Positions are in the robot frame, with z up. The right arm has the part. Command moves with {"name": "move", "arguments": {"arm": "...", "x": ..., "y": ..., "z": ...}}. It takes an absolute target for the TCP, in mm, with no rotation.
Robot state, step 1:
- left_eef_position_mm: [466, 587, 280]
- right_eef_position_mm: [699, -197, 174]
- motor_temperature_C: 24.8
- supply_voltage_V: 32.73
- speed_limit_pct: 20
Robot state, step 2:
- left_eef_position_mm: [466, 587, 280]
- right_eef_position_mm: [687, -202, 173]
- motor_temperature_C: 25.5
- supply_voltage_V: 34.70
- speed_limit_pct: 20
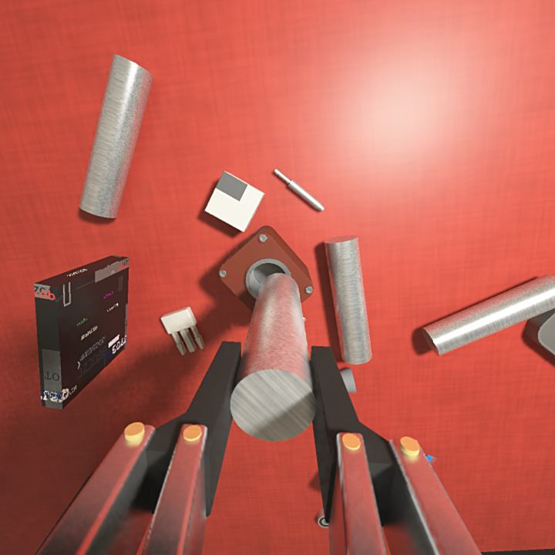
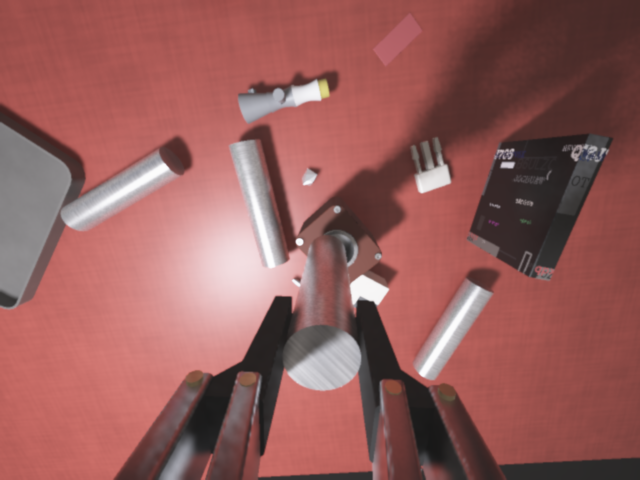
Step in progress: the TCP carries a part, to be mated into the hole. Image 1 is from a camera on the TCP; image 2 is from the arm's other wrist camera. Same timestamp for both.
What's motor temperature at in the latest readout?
25.5 C
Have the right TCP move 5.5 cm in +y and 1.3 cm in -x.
{"name": "move", "arguments": {"arm": "right", "x": 674, "y": -147, "z": 173}}
